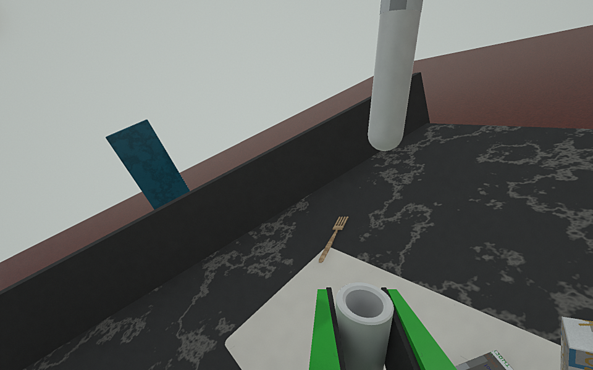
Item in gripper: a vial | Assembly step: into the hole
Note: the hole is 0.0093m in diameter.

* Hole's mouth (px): (364, 300)
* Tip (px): (383, 150)
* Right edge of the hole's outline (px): (383, 305)
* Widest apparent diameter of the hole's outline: 39 px
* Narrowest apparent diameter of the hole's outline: 26 px
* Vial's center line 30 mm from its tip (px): (400, 14)
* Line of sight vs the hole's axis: 48°
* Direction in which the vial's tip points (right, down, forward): [0.00, 0.93, 0.36]
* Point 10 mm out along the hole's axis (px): (368, 267)
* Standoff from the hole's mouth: 0.0347 m
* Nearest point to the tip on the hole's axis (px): (380, 168)
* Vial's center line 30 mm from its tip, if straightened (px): (399, 14)
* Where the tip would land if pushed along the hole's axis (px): (369, 263)
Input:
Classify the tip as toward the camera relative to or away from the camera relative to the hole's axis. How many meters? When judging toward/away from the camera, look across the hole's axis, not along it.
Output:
Away, 0.0156 m
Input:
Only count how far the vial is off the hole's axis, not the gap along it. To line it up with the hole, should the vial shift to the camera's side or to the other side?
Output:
the camera's side
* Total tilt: 0°
